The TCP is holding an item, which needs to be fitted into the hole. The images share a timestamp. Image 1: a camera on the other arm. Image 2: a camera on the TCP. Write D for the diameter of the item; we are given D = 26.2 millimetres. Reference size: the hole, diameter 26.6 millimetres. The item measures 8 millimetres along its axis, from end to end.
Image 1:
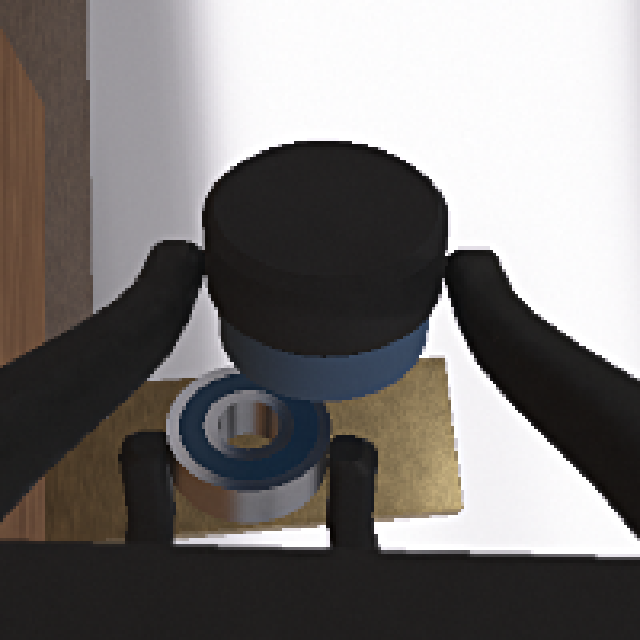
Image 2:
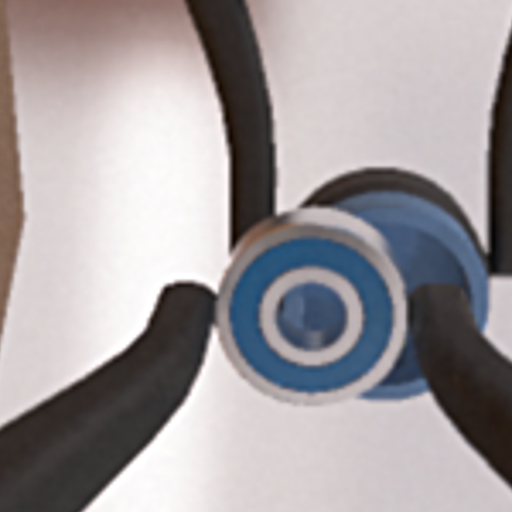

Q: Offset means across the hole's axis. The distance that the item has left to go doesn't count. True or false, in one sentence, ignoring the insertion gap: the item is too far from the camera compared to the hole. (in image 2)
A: False, it is not too far from the camera.
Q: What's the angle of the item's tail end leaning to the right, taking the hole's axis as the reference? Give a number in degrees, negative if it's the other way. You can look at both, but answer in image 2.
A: -2
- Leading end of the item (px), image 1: [249, 424]
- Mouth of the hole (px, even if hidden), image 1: [323, 326]
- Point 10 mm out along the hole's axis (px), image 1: [322, 371]
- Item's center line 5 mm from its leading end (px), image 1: [248, 444]
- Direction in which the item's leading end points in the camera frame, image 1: [0.05, -0.75, -0.66]
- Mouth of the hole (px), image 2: [386, 306]
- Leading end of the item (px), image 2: [313, 297]
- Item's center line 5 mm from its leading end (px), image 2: [312, 309]
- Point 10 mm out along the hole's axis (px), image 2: [390, 327]
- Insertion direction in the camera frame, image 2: [0.00, -0.31, 0.95]
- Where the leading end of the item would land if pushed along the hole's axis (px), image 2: [313, 266]
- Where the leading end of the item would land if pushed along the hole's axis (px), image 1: [246, 353]
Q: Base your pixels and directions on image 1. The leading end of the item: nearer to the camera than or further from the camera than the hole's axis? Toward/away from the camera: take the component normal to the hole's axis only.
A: Nearer
